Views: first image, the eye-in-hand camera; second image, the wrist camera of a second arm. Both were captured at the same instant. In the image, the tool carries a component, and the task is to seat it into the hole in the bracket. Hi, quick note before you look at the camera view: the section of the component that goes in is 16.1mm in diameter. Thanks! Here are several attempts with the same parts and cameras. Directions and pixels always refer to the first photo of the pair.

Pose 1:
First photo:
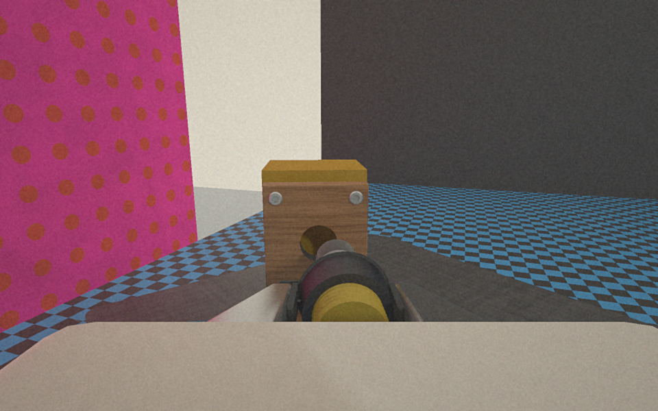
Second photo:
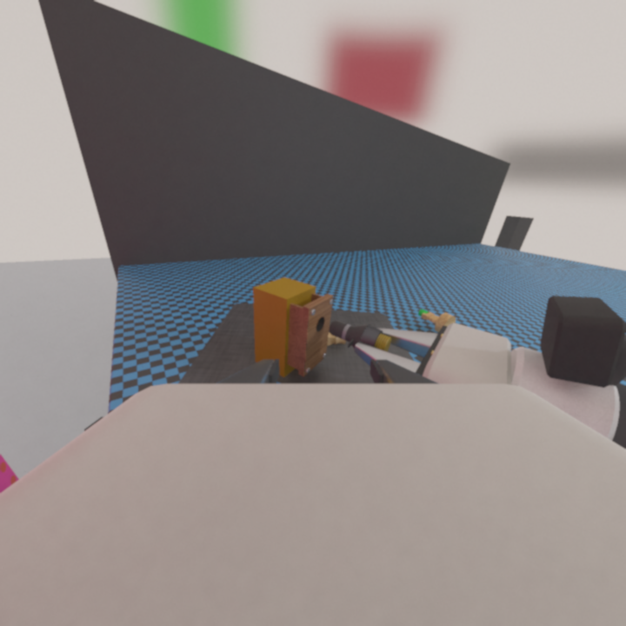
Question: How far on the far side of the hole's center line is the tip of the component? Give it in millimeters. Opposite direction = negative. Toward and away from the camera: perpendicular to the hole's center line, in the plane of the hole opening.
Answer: 2.7
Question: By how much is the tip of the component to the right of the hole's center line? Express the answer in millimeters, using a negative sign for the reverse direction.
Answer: 6.2
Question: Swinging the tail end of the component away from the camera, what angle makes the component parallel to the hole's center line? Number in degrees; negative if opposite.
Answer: 0
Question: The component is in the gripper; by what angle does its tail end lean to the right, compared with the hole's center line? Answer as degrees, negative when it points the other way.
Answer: 0
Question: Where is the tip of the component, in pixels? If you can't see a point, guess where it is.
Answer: (335, 255)
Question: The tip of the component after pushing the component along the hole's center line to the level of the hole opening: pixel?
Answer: (333, 247)

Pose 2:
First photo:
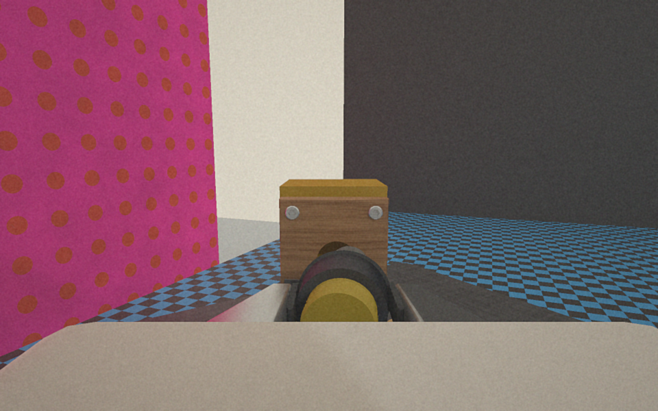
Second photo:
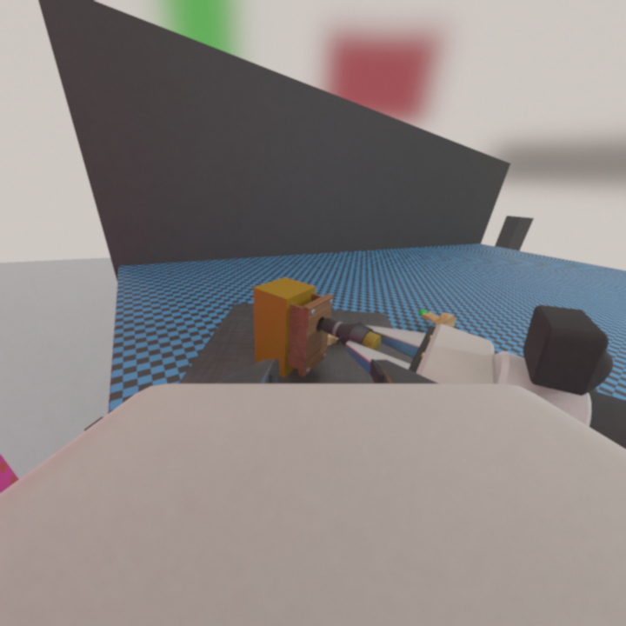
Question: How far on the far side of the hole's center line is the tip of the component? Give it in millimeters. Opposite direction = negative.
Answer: 1.2
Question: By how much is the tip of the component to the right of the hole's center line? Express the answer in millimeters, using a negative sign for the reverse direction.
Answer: 5.1
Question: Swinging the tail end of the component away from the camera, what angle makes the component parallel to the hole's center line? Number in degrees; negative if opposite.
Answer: 1
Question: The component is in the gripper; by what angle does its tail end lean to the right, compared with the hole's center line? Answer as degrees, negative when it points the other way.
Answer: -5
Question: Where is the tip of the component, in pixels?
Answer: (349, 263)
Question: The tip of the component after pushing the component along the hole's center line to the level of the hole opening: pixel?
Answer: (349, 262)

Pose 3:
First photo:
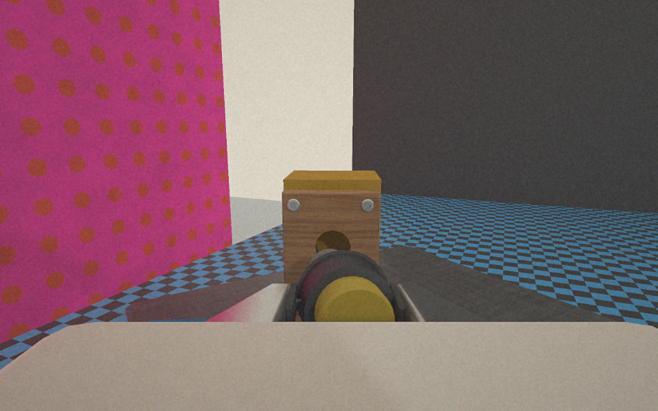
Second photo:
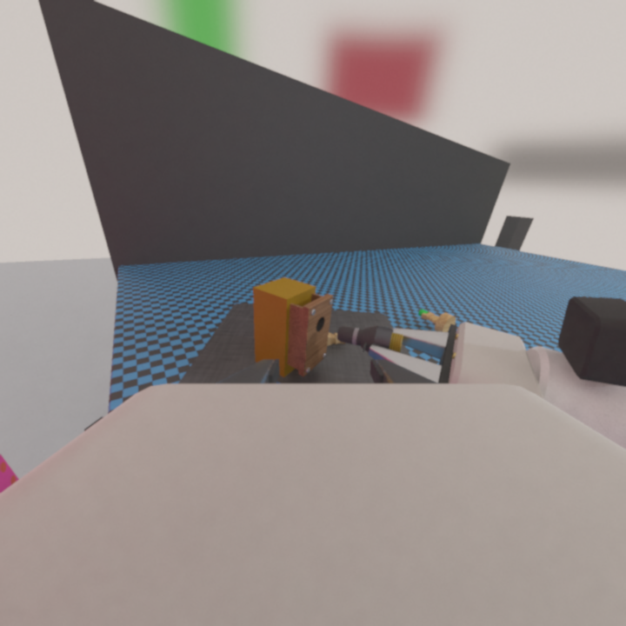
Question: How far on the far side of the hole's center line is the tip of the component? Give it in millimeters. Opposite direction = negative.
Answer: 1.1
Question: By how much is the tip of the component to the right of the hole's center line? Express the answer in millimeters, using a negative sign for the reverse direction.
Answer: -1.3
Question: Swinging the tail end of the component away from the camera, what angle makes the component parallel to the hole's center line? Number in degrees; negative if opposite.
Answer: 6
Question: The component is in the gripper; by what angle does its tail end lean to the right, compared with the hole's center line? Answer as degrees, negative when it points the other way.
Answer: 9
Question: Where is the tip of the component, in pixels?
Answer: (328, 266)
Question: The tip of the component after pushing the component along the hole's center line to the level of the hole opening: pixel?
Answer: (330, 249)

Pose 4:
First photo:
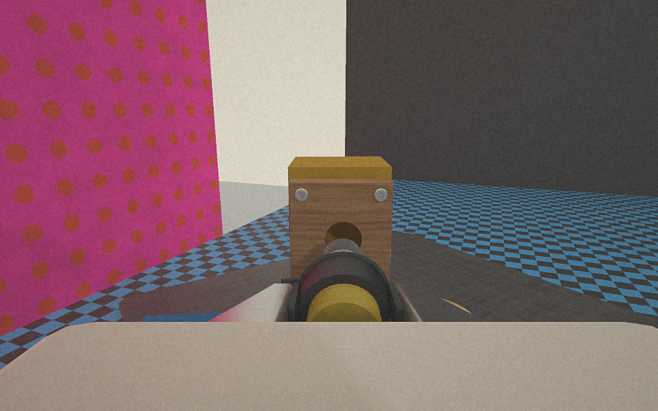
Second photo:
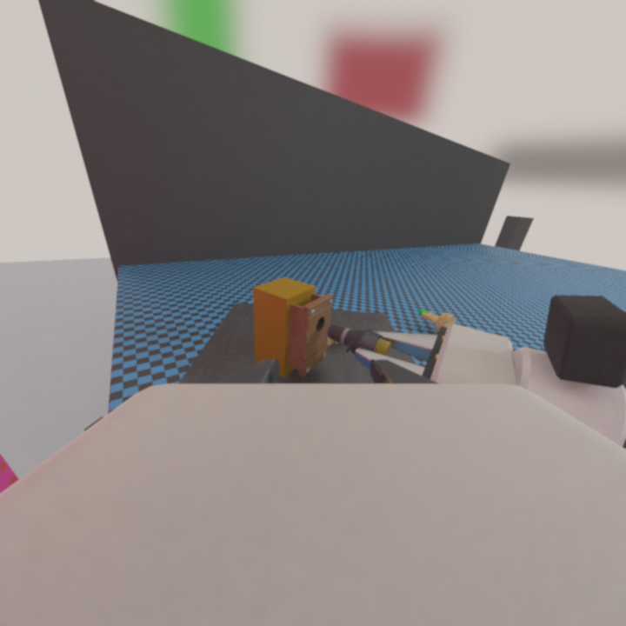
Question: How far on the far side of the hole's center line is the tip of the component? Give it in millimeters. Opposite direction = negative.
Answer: 2.0
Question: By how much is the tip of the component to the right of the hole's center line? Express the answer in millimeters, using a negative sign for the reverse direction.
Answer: -1.0
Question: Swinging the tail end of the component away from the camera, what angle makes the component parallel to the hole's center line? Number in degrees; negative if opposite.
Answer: 0
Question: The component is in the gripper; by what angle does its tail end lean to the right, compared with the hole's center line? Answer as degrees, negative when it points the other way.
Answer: -1
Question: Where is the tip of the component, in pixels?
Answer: (342, 254)
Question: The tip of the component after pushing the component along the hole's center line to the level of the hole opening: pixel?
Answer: (341, 244)

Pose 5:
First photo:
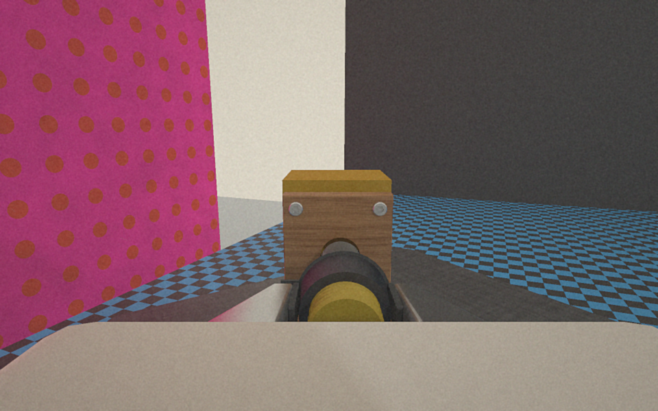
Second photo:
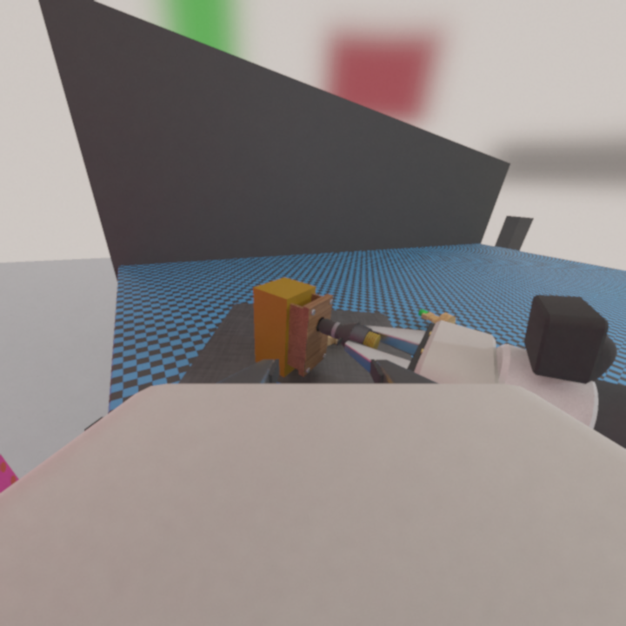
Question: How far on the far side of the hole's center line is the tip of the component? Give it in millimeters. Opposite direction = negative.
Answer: 0.0
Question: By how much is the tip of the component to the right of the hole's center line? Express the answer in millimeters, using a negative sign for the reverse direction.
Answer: 0.0
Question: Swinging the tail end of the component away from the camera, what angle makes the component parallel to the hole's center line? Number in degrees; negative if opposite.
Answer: 0
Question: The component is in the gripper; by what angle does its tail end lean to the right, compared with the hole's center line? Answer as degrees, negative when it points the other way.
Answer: 0
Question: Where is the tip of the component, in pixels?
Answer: (340, 258)
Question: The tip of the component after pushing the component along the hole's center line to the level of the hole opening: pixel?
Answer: (340, 256)

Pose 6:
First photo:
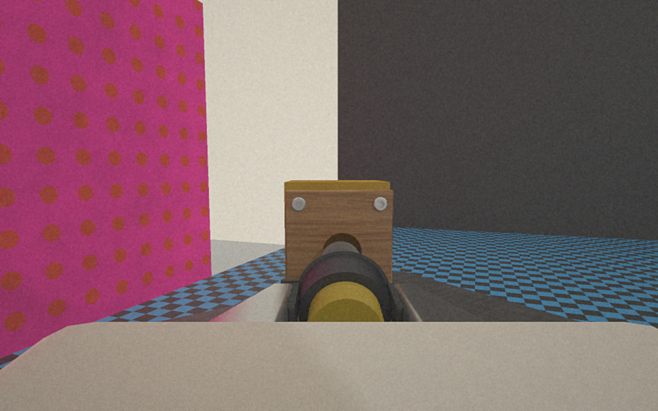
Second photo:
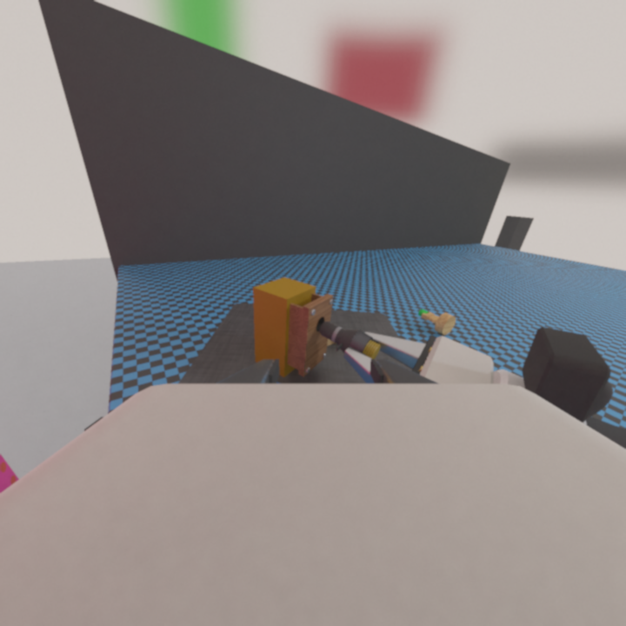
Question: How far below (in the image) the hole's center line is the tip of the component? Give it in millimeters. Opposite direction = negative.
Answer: 1.6
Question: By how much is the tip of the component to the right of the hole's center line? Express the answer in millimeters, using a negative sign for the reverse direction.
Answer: -0.9
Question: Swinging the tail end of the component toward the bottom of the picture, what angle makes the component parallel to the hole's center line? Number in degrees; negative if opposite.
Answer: -6
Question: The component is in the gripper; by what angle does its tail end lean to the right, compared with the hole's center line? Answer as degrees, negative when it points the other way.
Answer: -1
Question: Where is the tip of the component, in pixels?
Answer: (340, 258)
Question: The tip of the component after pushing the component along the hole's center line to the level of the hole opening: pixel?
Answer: (340, 256)
